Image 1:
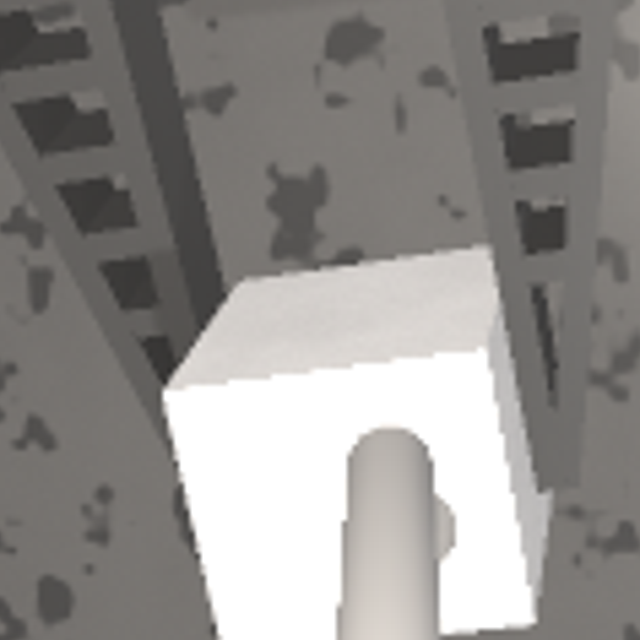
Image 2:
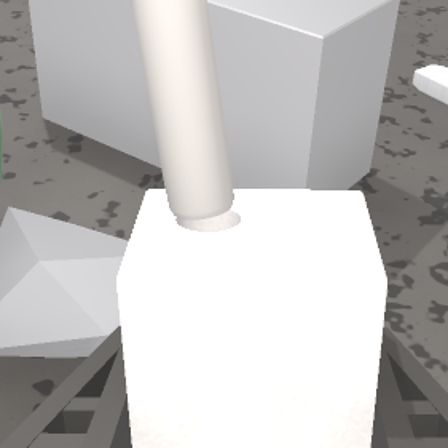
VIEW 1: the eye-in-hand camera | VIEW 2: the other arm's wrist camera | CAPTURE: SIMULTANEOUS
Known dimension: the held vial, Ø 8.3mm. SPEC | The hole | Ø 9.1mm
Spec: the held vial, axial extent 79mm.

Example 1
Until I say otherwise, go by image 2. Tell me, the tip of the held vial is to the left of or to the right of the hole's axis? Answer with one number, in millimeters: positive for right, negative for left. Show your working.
Tip at (202, 208), hole at (208, 219)
Gap along the axis ≈ 5.2 mm
Pushed straight in, it lands at (203, 247)
Its miss has a component of 5.6 px left
Scale that way ≈ 7.56 px/mm
Offset = 5.6 / 7.56 = 0.7 mm
So: -0.7

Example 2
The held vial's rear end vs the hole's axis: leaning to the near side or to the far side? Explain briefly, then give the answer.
Tip at (202, 208)
20 mm back along its center line: (175, 37)
If it were straight, that would be at (197, 37)
The difference has a component of 1.3 px to the far side
At about 1.8 px/mm, that's 1.3 / 1.8 = 0.7 mm
Its rear end leans asin(0.7 / 20) = 2° that way, so its tip points to the near side
So: far side

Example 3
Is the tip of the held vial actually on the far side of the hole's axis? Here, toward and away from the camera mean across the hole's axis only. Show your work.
Image 2: tip at (202, 208), hole at (208, 219)
Image 1: tip at (390, 461), hole at (413, 528)
Let g be the gap along the axis, d the offset away from image 2's camera, and s the offset to the right in image 2
s ≈ -0.7 mm
In image 2 it looks 1.3 mm out along the axis: 0.93 g + 0.38 d = 1.3
In image 1 it looks -5.4 mm out along the axis: 0.43 g + 0.79 d + 0.44 s = -5.4
Solving: g = 5.2 mm, d = -9.3 mm
So: no

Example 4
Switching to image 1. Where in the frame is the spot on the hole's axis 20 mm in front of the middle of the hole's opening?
(386, 622)

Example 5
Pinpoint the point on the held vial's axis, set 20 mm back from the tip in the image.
(389, 554)

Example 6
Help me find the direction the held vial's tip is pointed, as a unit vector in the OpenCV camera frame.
[0.01, -0.33, 0.94]

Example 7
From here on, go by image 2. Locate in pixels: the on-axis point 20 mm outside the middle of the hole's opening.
(204, 66)

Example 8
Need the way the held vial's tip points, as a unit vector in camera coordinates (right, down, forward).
[0.12, 0.85, 0.51]

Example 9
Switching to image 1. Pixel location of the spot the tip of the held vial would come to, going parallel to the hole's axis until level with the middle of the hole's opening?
(397, 441)

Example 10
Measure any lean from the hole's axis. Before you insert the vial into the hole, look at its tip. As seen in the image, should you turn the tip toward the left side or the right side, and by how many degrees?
The right side, 7 degrees

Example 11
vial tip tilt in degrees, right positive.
-7
